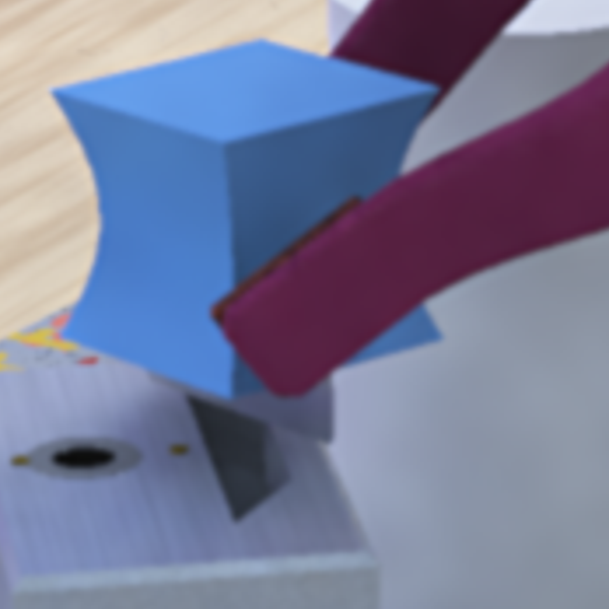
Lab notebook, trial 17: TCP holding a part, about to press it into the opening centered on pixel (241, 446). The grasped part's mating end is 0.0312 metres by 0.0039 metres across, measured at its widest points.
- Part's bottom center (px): (252, 408)
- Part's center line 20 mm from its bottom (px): (246, 223)
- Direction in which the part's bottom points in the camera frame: [0.06, 0.95, 0.31]
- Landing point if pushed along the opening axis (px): (252, 421)

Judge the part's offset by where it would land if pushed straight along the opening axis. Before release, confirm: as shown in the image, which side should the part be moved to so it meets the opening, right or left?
Left

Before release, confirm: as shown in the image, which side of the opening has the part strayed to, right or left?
Right

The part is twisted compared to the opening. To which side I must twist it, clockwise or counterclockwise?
Clockwise

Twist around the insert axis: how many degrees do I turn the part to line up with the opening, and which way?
31°, clockwise

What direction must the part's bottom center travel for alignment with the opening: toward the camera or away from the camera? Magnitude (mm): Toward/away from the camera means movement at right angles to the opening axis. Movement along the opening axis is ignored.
7.3 mm toward

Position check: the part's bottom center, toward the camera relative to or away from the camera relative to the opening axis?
Away

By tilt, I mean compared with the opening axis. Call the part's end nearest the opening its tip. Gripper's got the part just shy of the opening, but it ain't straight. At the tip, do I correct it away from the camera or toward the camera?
Away

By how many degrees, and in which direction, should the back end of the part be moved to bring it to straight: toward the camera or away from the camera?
2°, toward the camera
